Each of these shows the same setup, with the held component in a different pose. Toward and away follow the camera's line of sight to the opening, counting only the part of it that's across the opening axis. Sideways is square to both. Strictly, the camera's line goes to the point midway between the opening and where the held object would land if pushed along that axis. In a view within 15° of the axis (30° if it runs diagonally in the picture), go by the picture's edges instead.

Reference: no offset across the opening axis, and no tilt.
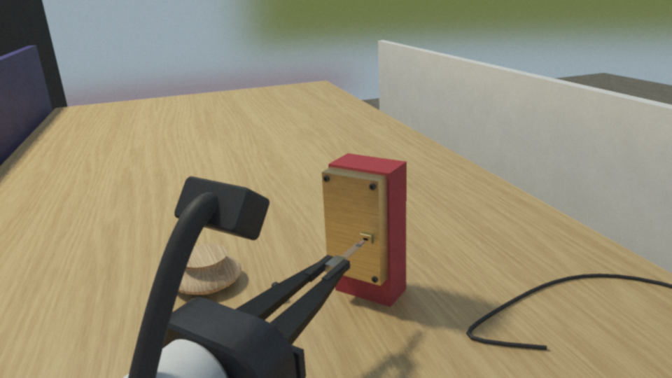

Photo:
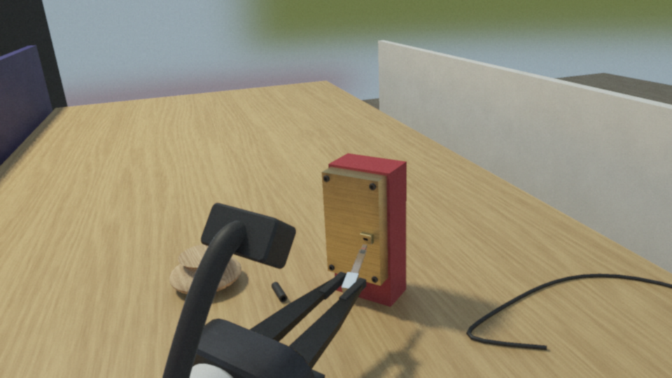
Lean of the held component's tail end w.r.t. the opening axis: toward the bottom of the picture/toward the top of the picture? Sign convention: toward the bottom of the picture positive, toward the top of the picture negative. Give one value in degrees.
20

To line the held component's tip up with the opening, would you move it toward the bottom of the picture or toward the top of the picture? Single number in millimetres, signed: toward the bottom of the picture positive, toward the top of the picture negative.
-3.8

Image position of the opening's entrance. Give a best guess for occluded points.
[365, 239]

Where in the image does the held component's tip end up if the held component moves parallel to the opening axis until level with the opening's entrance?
[366, 243]

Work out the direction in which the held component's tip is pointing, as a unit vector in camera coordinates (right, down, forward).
[0.30, -0.60, 0.74]

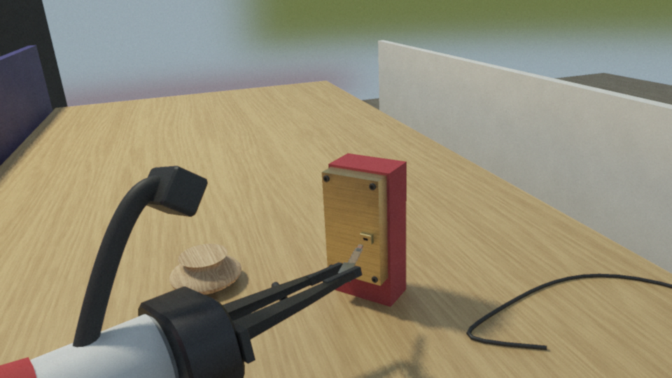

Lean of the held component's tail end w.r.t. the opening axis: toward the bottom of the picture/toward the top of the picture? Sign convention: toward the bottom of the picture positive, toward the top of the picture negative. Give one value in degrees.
11

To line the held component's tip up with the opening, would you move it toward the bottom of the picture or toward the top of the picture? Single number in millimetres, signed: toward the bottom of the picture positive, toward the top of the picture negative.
-1.4

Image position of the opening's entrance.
[365, 239]

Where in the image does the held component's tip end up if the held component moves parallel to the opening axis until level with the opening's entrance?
[367, 239]

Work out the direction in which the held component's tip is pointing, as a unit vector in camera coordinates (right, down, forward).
[0.28, -0.37, 0.89]

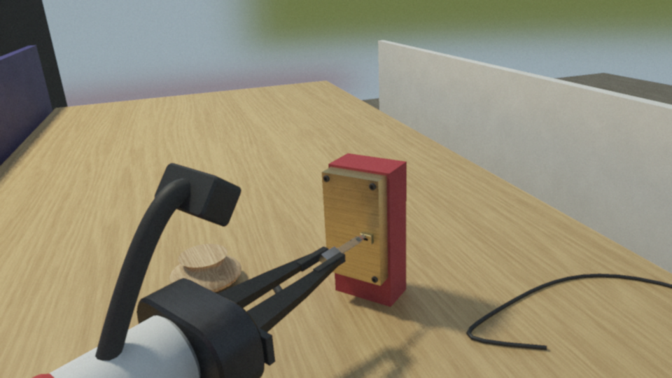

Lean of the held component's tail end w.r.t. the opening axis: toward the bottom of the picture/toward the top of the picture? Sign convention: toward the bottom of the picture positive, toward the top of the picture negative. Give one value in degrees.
-5

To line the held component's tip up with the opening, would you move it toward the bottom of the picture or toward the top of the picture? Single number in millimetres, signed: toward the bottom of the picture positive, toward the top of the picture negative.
3.1

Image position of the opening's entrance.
[365, 239]

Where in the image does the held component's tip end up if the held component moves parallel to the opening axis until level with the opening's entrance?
[364, 235]

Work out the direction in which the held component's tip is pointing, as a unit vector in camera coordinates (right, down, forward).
[0.64, -0.32, 0.70]

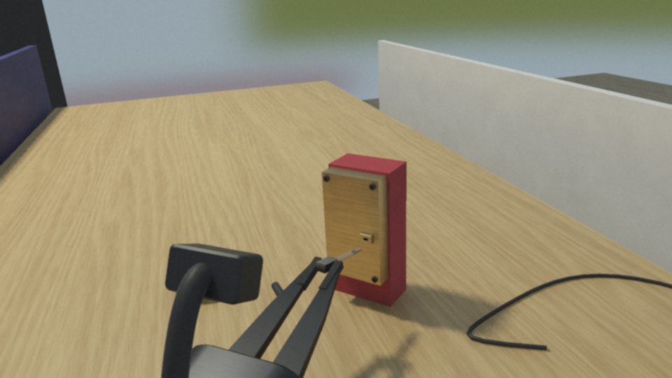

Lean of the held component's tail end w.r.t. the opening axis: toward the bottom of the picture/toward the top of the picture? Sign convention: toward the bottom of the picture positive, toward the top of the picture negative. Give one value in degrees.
-10

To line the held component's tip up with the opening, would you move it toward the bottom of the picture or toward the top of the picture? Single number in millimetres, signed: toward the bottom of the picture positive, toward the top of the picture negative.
-3.5

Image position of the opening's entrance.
[365, 239]

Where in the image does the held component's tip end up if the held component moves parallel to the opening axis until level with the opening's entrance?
[365, 244]

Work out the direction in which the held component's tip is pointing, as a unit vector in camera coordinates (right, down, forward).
[0.61, -0.18, 0.77]

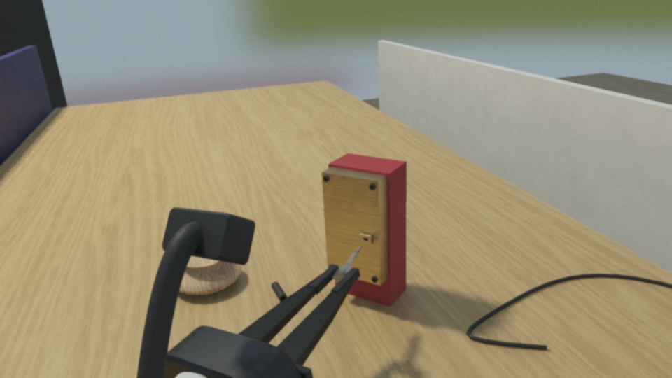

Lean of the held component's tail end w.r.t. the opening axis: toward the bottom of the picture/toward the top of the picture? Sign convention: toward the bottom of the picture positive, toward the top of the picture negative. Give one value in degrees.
9

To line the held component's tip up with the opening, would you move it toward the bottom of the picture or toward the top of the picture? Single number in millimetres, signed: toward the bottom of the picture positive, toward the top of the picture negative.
-2.1

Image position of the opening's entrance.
[365, 239]

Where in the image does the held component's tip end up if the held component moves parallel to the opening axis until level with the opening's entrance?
[365, 242]

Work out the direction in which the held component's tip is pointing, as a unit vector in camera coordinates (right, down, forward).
[0.32, -0.35, 0.88]

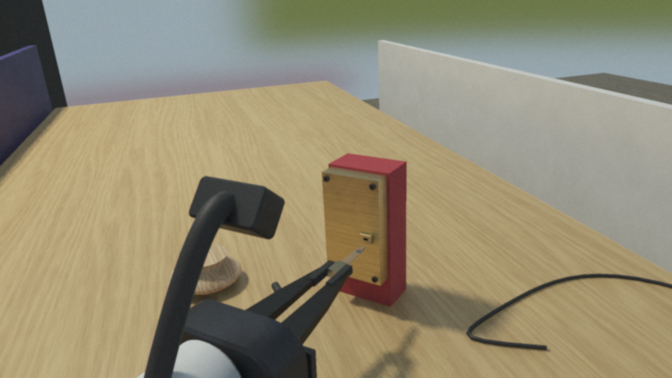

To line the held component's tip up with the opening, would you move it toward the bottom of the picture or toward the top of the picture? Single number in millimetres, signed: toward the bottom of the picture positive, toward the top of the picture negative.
-4.2

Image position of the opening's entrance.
[365, 239]

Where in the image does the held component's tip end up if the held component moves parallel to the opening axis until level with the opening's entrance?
[364, 246]

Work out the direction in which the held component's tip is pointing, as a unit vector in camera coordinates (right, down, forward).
[0.49, -0.31, 0.81]

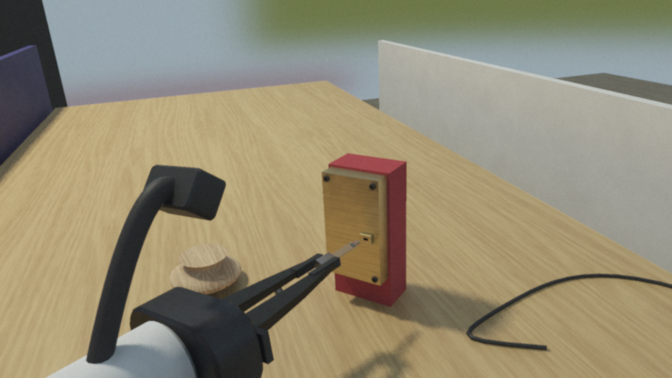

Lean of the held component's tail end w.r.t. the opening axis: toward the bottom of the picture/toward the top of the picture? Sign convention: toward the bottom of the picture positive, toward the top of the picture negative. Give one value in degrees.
-5

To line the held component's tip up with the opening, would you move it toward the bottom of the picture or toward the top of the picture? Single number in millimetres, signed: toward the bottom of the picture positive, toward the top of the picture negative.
2.6

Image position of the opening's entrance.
[365, 239]

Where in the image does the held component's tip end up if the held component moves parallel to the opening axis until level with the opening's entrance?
[362, 238]

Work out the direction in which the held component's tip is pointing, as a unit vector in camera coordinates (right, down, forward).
[0.61, -0.30, 0.73]
